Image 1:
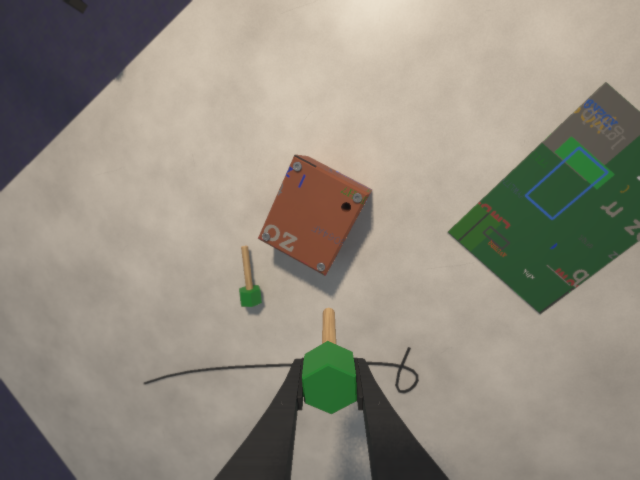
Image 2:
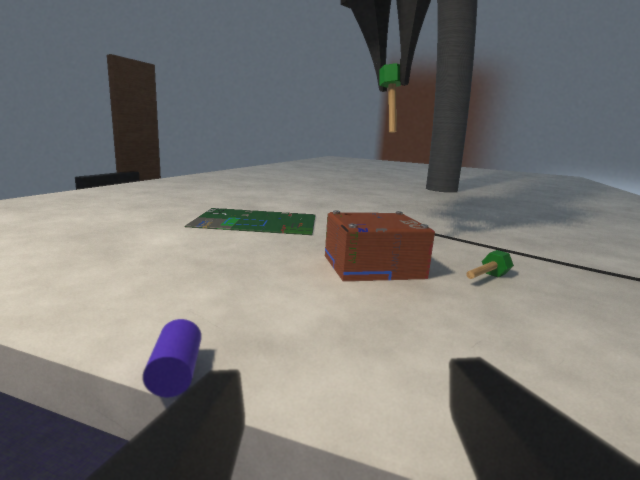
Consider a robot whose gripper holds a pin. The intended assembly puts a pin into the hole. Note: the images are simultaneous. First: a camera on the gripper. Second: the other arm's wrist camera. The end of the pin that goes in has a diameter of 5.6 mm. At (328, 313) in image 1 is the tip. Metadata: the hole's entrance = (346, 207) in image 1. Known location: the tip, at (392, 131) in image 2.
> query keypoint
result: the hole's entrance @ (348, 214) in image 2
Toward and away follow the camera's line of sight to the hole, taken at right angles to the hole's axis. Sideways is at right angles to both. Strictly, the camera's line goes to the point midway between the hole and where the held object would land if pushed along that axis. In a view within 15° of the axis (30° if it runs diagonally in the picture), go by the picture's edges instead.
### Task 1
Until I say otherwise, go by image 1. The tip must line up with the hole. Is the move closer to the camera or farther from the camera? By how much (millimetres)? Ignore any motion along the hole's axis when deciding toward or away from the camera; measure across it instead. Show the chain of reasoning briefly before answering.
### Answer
Image 1: tip at (328, 313), hole at (346, 207)
Image 2: tip at (392, 131), hole at (348, 214)
Let g be the gap along the axis, d the offset away from image 1's camera, and s the offset to the right in image 1
s ≈ 19.5 mm
In image 1 it looks 39.4 mm out along the axis: 0.18 g + 0.94 d - 0.28 s = 39.4
In image 2 it looks 65.9 mm out along the axis: 0.98 g + 0.06 d + 0.2 s = 65.9
Solving: g = 61.1 mm, d = 36.0 mm
=> closer, 36.0 mm
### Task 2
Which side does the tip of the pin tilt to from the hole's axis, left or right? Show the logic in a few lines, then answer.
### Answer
Tip at (328, 313)
30 mm back along its center line: (329, 354)
If it were straight, that would be at (313, 350)
The difference has a component of 15.2 px right
At about 2.78 px/mm, that's 15.2 / 2.78 = 5.5 mm
Its tail end leans asin(5.5 / 30) = 11° that way, so its tip points left
=> left
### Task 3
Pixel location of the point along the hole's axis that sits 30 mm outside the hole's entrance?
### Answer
(338, 214)
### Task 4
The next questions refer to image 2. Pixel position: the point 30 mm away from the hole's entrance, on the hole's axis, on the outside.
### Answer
(351, 174)
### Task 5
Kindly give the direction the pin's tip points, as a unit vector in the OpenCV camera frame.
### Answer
[0.03, 0.99, 0.11]
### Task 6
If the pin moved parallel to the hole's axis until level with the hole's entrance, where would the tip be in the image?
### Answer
(384, 209)
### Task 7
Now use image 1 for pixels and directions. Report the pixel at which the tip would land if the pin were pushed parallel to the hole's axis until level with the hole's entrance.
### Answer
(346, 270)
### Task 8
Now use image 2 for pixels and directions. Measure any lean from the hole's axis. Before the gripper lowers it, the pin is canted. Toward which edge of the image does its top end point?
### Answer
Left
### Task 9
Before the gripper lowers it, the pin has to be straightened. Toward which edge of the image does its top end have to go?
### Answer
Right
